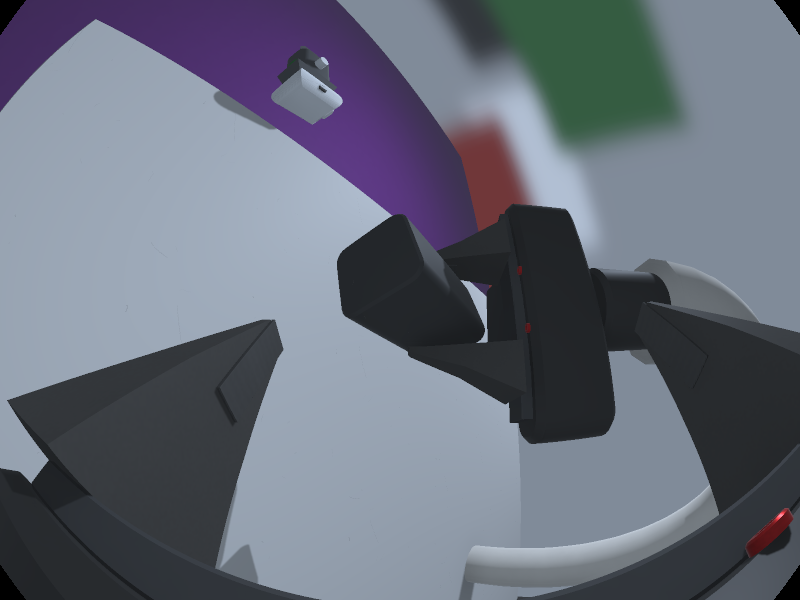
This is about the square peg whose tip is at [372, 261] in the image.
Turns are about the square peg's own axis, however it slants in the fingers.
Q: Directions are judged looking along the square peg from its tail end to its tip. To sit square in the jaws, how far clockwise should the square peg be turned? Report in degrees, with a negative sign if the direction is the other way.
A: -19.1
